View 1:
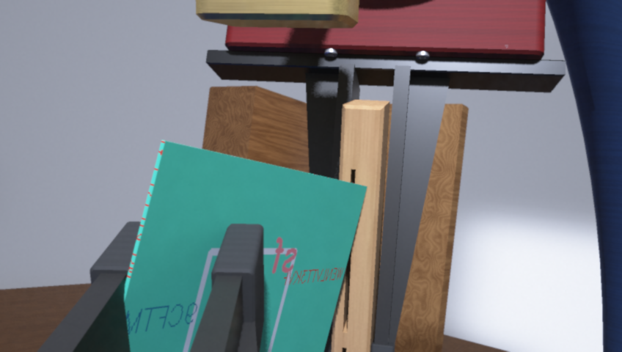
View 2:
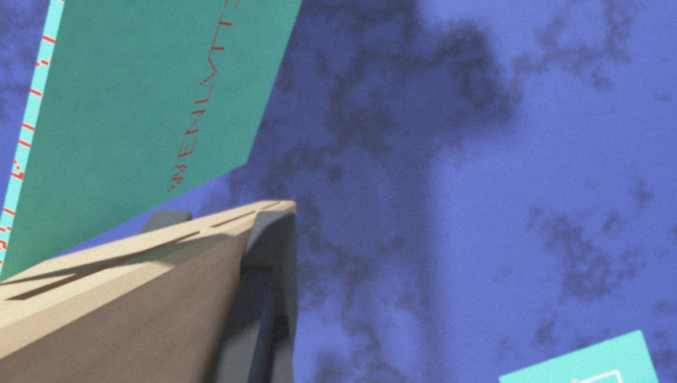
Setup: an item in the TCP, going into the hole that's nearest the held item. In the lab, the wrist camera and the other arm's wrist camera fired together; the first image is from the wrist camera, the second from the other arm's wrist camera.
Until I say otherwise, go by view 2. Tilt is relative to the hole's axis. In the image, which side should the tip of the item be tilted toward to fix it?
Right
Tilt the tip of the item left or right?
Right
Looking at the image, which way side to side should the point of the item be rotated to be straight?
Right
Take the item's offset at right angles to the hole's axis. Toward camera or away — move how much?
3.4 mm toward the camera.
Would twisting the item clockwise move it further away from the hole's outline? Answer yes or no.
Yes
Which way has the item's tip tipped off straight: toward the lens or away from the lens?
Away from the lens, by 21°.
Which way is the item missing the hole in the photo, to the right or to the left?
It's missing it to the right.
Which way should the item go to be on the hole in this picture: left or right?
left
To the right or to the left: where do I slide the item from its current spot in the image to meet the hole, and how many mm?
To the left, 1.8 mm
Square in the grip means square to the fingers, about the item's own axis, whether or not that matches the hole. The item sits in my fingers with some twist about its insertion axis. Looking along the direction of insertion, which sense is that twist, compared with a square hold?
Clockwise
